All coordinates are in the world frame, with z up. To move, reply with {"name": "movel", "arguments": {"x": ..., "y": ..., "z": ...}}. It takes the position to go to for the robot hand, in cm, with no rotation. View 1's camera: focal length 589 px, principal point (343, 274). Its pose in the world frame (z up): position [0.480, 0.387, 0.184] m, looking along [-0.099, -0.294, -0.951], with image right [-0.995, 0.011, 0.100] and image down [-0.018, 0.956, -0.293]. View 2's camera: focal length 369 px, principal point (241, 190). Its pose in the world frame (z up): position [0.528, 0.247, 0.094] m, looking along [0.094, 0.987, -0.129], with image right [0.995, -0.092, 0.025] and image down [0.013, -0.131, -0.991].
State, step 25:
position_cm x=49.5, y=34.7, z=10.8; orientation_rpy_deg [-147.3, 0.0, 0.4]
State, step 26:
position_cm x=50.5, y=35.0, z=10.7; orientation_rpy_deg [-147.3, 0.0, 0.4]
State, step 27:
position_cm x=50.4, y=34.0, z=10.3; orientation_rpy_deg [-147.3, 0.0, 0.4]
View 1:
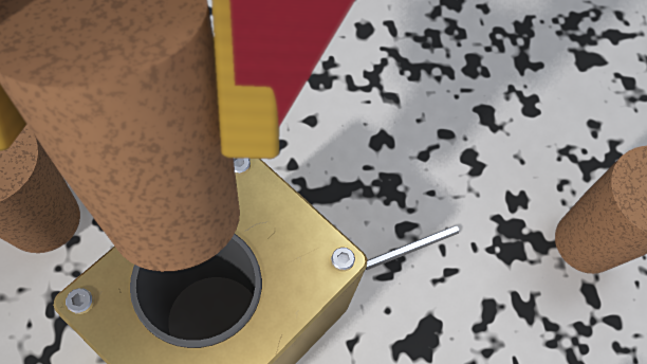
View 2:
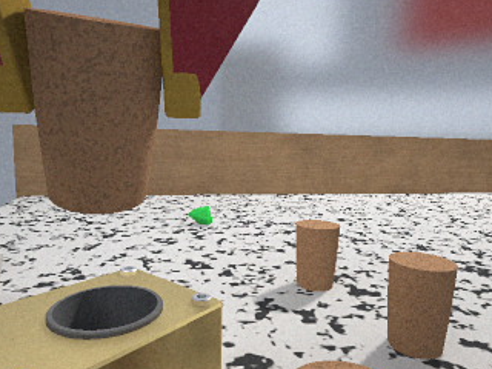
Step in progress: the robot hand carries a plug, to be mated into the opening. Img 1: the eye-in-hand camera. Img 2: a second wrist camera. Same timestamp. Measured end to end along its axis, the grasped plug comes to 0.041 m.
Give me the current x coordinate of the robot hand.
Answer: 50.4 cm
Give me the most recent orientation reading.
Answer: [-147.3, 0.0, 0.4]
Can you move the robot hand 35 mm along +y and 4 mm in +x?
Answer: {"name": "movel", "arguments": {"x": 50.8, "y": 37.5, "z": 10.3}}
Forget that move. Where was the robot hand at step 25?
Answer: x=49.5, y=34.7, z=10.8
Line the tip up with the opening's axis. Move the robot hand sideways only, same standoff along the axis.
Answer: {"name": "movel", "arguments": {"x": 50.4, "y": 34.3, "z": 10.3}}
